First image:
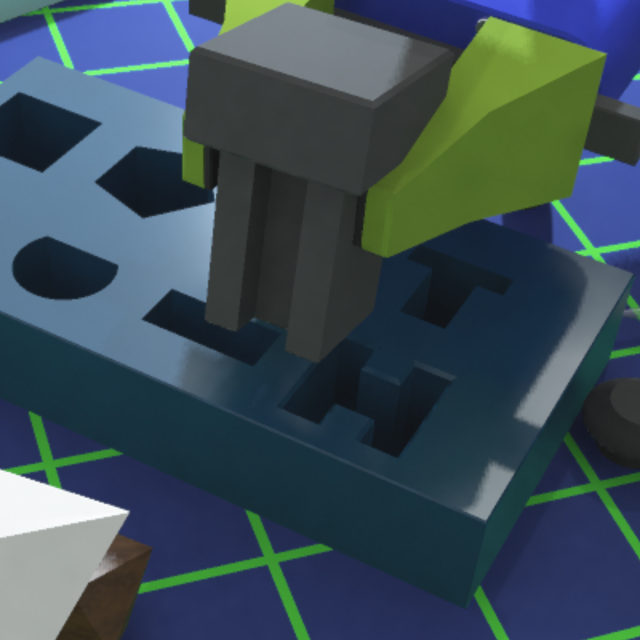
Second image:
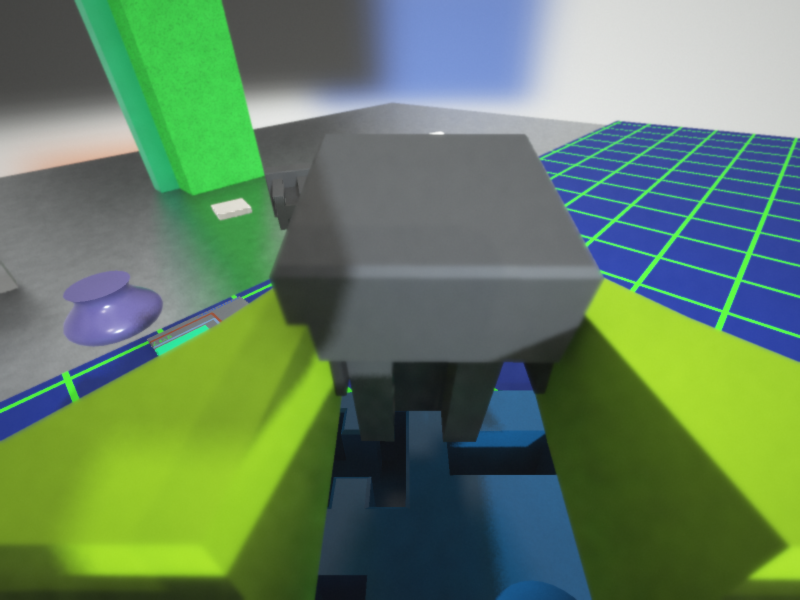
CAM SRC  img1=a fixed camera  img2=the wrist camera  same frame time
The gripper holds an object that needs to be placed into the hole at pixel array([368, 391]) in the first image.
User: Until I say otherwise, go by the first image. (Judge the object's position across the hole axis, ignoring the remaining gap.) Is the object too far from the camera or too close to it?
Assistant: Too far from the camera, by 1.5 mm.
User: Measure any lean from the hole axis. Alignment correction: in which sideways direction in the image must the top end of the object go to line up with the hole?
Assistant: Left
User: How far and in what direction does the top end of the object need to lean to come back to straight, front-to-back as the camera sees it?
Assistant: 10.6° toward the camera
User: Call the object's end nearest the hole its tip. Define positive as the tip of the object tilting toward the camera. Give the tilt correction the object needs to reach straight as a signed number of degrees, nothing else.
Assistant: -10.6
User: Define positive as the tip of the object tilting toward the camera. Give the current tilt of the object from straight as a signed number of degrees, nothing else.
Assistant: 10.6
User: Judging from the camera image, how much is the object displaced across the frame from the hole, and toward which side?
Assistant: 19.6 mm toward the left
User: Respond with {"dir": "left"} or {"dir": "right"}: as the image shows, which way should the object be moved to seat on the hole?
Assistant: {"dir": "right"}
